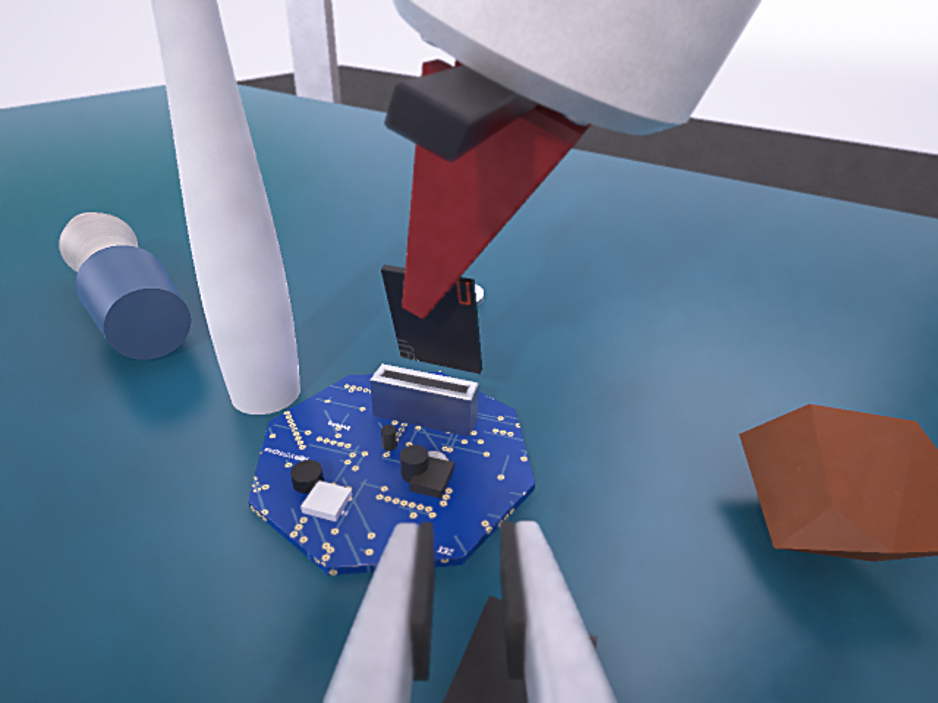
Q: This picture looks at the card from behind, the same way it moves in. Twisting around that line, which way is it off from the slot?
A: Clockwise.
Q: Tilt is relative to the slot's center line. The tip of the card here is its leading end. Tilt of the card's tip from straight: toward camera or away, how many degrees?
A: Away, 11°
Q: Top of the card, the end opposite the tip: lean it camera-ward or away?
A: Away
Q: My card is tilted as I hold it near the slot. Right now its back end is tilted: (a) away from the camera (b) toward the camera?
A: b
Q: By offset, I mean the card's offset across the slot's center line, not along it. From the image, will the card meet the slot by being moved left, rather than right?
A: Yes
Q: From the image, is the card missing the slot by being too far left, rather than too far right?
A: No
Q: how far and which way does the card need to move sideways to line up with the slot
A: 4.8 mm left
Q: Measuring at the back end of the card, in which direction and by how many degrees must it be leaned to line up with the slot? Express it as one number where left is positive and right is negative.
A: -7°
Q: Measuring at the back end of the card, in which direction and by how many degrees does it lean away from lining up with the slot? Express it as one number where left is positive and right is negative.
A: +7°
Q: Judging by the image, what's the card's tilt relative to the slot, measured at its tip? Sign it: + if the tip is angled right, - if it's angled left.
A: 7°
